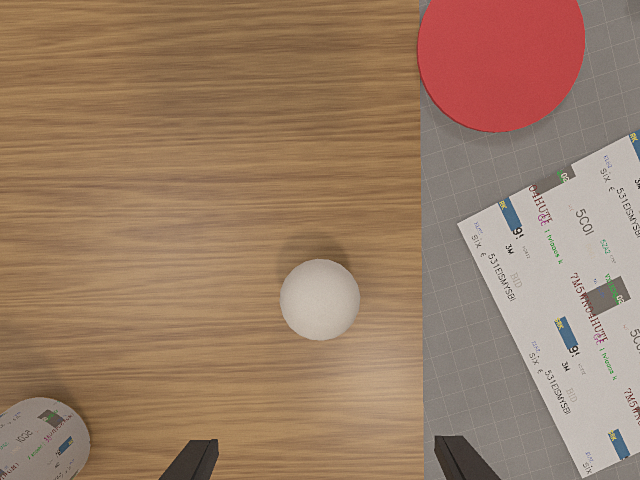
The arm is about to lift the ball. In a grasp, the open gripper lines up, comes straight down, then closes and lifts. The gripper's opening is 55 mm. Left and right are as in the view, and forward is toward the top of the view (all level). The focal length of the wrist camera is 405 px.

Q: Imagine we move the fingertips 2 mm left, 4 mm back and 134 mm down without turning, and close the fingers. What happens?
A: It slips out of the fingers as they lift.
